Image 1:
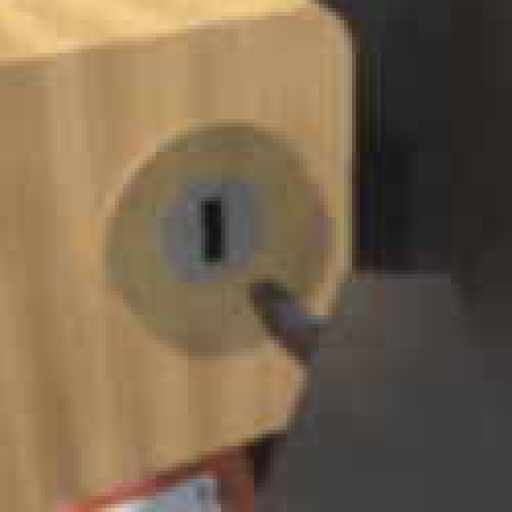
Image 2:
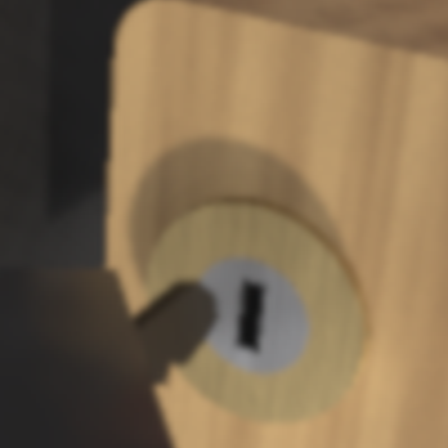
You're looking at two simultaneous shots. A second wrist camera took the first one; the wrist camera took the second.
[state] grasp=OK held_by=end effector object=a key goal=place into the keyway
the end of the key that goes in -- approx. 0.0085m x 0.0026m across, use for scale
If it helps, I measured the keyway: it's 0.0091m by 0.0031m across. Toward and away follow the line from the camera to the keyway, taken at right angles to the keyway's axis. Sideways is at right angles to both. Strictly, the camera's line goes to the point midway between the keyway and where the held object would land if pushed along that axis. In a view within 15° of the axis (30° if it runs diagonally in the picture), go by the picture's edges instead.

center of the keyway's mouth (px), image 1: [213, 230]
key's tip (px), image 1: [257, 290]
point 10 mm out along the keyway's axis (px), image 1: [251, 265]
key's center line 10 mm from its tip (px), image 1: [297, 329]
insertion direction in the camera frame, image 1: [-0.53, -0.45, 0.72]
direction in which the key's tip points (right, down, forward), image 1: [-0.52, -0.47, 0.72]
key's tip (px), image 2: [207, 305]
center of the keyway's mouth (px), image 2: [250, 316]
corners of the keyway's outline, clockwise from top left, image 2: [241, 277], [266, 285], [259, 354], [235, 346]
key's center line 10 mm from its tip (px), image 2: [162, 342]
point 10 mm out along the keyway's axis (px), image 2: [208, 353]
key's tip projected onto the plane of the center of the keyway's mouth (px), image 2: [241, 276]
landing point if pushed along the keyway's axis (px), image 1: [226, 261]

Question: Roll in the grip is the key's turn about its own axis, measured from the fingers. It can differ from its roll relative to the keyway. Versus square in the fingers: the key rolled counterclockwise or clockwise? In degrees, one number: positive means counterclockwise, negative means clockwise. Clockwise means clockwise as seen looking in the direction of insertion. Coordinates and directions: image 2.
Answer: 13

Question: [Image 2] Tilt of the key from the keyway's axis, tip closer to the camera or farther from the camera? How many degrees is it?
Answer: farther, 1°

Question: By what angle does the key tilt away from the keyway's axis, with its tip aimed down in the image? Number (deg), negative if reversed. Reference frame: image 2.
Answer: 0

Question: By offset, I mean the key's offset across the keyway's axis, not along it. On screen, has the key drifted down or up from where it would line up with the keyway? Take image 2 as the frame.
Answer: Up

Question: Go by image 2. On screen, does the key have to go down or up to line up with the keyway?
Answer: Down

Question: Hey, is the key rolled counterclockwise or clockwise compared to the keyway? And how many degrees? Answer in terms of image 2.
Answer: counterclockwise, 13°
